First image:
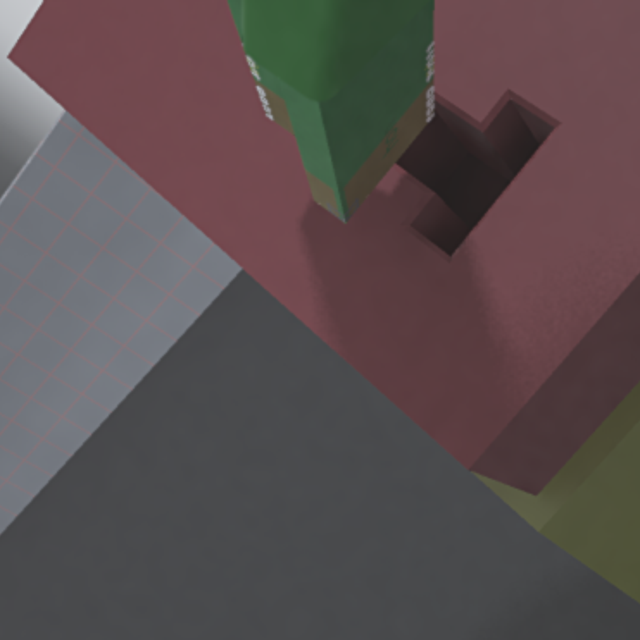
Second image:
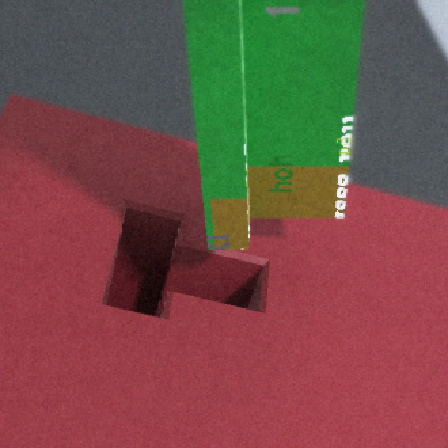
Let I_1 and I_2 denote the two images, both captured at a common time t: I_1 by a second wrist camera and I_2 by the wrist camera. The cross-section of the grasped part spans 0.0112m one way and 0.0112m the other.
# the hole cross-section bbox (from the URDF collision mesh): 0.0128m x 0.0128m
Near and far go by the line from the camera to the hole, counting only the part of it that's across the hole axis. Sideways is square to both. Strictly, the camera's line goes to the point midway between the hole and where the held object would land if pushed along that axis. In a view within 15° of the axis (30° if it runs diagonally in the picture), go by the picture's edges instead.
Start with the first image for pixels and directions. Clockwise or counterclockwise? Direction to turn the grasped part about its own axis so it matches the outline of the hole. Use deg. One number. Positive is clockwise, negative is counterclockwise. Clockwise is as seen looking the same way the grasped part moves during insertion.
4
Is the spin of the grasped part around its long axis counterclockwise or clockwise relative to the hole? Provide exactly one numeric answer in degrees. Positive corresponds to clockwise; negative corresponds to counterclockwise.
-4
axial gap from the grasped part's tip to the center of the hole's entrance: 6.1 mm
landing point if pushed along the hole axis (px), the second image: (258, 250)
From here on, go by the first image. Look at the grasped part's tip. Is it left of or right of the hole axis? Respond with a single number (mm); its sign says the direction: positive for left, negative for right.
5.1
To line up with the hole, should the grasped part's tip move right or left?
right
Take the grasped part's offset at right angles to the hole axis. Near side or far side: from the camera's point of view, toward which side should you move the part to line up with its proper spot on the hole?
Near side
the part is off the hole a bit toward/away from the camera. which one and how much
away, 5.1 mm
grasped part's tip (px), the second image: (276, 197)
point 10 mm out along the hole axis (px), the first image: (400, 100)
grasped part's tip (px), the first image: (335, 131)
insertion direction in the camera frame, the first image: [0.49, 0.13, 0.86]
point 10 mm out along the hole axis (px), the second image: (217, 173)
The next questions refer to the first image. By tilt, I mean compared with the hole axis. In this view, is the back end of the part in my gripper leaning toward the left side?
No
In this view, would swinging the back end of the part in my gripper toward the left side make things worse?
No
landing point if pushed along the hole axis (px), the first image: (365, 160)
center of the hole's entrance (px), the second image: (190, 266)
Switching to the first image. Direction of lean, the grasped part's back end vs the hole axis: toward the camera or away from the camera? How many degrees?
toward, 13°
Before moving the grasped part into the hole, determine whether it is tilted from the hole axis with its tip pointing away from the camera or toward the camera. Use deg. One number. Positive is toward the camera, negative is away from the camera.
-13
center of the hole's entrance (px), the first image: (444, 152)
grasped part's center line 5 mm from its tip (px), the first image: (330, 103)
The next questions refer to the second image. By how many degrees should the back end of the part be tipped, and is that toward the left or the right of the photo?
13°, toward the right.
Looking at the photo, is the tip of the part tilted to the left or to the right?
To the right.
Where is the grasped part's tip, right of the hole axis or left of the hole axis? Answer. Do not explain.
right
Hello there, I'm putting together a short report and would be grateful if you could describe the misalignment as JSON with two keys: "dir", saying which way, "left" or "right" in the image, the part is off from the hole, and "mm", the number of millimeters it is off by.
{"dir": "right", "mm": 5.2}
